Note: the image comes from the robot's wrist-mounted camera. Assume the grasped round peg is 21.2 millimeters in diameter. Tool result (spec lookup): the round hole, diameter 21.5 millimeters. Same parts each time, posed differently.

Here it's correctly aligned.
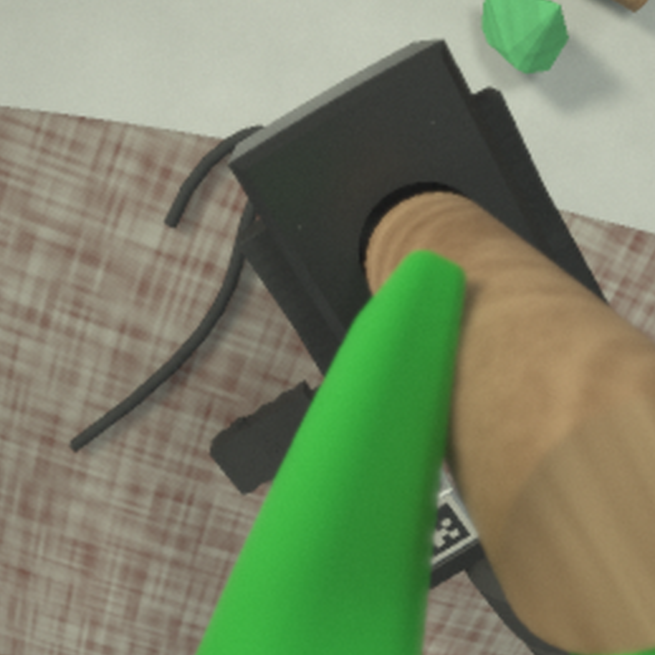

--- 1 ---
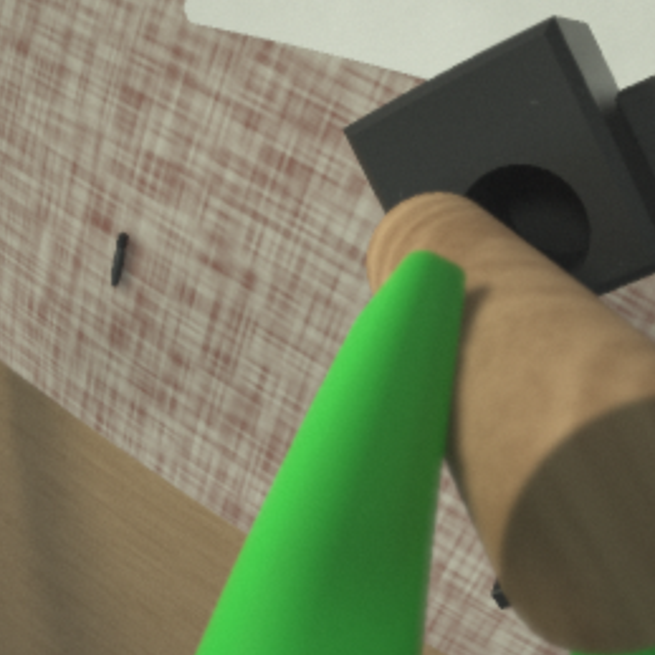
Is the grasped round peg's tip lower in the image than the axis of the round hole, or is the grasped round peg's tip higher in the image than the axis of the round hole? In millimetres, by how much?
lower, 3.1 mm
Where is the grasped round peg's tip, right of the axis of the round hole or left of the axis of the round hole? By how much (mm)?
left, 11.6 mm
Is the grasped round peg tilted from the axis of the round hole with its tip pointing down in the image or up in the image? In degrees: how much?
up, 1 degree
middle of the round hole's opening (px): (521, 232)

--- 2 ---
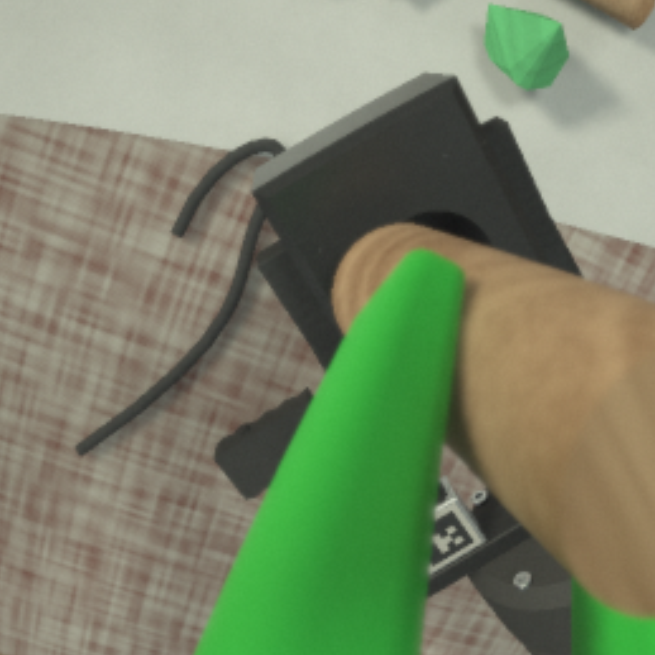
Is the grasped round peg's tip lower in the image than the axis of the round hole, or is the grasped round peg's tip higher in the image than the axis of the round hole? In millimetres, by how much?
higher, 2.0 mm
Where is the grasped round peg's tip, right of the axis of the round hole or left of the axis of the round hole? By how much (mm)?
left, 8.4 mm
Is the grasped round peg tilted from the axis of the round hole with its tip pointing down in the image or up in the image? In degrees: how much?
down, 5 degrees
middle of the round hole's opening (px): (436, 272)

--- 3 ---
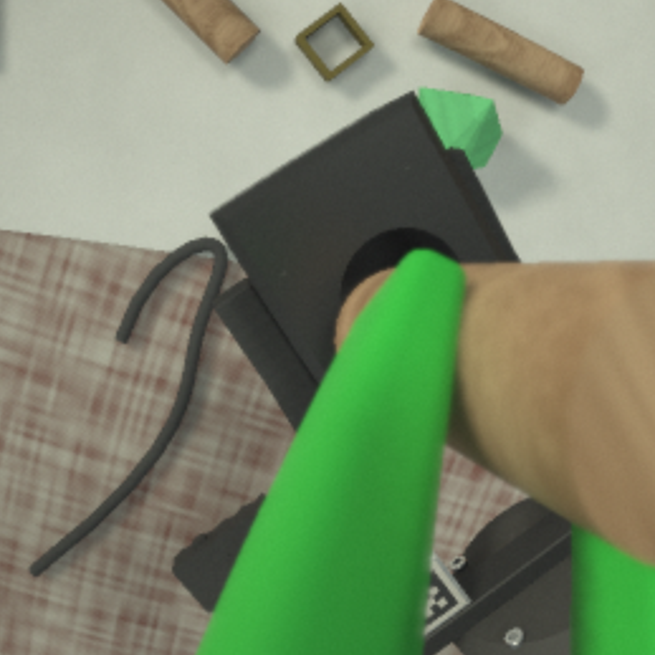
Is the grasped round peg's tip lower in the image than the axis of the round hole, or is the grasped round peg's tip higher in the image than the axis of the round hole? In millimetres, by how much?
lower, 5.2 mm
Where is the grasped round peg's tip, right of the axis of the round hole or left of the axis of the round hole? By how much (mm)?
left, 3.2 mm
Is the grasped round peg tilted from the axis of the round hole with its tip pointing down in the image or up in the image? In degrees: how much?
down, 5 degrees
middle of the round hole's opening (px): (404, 292)

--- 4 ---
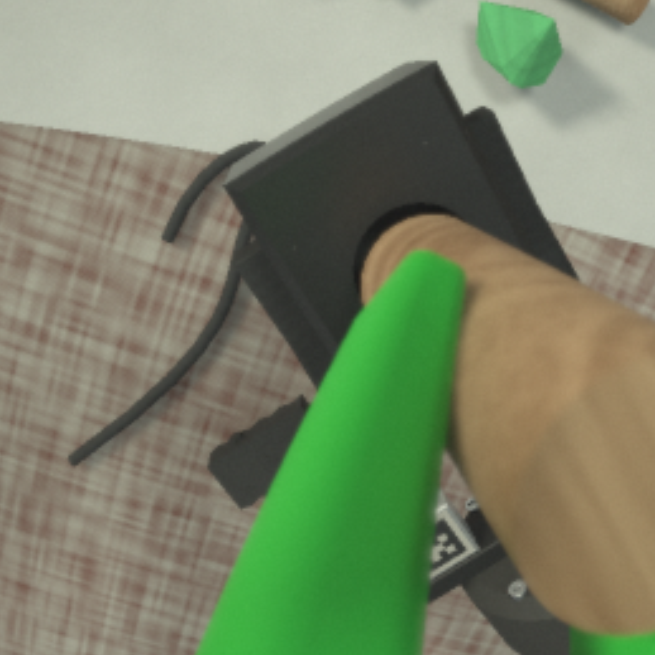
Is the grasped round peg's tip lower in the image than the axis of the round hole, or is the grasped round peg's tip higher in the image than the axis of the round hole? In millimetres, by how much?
0.0 mm
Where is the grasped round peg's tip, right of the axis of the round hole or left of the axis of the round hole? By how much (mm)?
0.0 mm
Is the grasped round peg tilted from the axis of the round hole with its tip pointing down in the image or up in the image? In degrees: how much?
down, 3 degrees
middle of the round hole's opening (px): (418, 267)

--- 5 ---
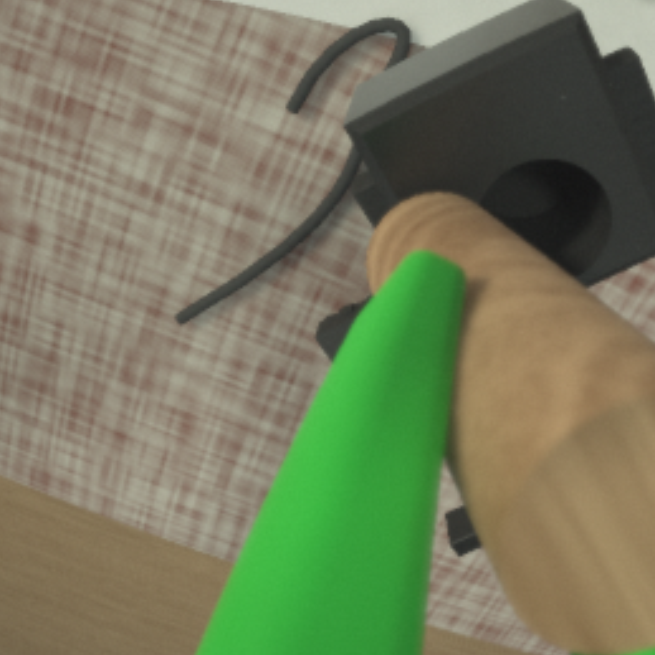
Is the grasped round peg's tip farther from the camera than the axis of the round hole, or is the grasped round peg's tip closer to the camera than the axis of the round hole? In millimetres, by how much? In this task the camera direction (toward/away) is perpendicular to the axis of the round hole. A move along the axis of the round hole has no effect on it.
farther, 0.1 mm
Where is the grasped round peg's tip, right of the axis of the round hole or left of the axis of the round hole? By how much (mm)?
left, 17.4 mm
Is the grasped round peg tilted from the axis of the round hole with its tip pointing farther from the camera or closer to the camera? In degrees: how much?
farther, 7 degrees
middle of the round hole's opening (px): (544, 224)

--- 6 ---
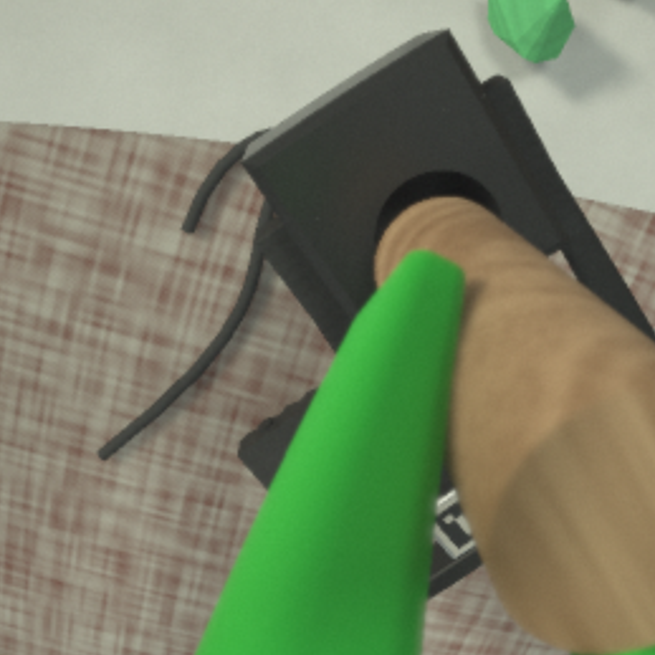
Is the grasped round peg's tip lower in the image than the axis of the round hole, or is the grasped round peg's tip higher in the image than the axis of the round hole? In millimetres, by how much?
lower, 2.4 mm
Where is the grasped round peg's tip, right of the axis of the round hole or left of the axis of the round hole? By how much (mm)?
left, 1.4 mm
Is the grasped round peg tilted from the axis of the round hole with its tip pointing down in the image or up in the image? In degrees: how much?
down, 1 degree
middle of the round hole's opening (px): (440, 235)

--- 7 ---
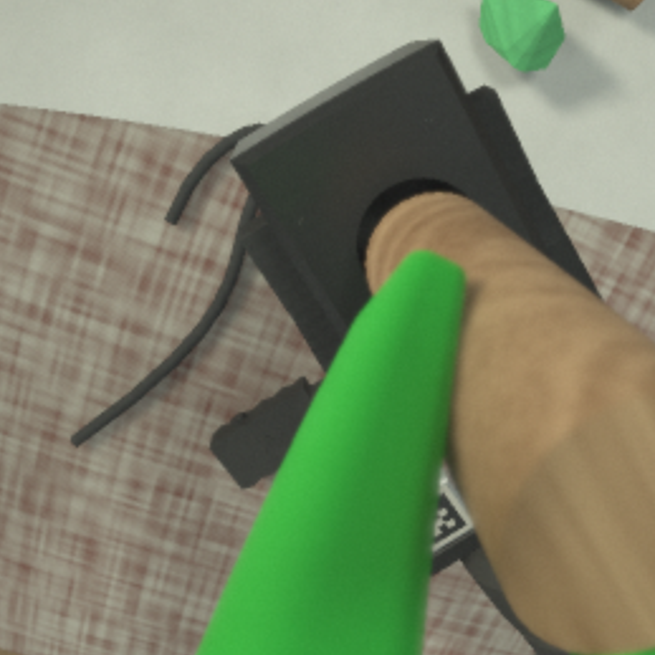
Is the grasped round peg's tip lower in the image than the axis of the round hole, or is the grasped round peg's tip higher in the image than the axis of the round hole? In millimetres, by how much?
0.0 mm
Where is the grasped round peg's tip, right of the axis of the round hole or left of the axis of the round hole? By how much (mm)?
left, 0.1 mm
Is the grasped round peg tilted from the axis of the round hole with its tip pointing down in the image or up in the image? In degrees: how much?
0 degrees
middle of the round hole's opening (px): (420, 241)
